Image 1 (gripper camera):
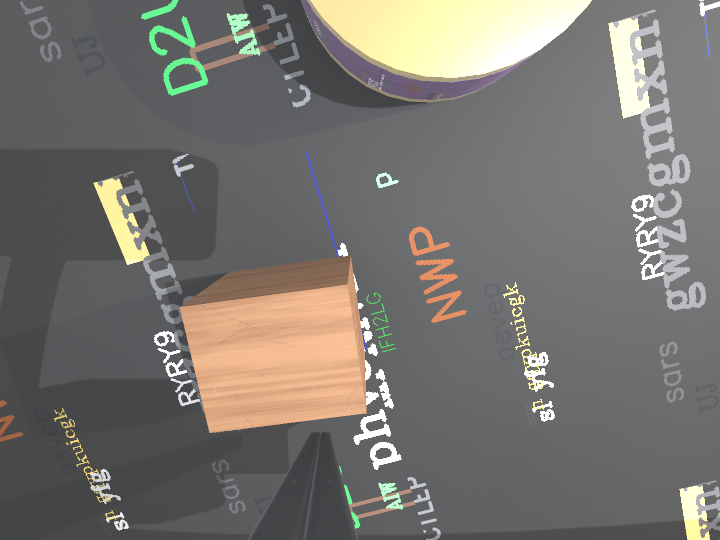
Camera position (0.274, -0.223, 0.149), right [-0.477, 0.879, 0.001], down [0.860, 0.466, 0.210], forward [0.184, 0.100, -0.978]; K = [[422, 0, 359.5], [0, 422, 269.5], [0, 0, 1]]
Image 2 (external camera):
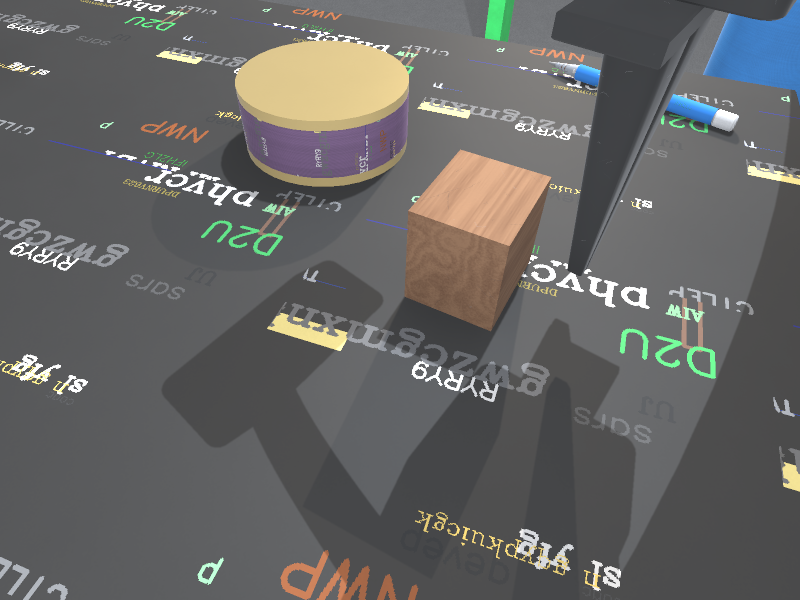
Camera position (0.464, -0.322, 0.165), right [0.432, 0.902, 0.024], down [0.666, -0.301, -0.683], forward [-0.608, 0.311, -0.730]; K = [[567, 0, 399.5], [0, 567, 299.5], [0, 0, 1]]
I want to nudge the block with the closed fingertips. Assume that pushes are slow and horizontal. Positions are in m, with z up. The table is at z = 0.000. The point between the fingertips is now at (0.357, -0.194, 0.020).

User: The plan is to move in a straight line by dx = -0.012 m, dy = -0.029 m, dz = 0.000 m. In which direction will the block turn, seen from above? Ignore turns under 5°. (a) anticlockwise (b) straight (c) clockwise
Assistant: c

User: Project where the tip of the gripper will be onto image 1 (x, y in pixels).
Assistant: (259, 370)
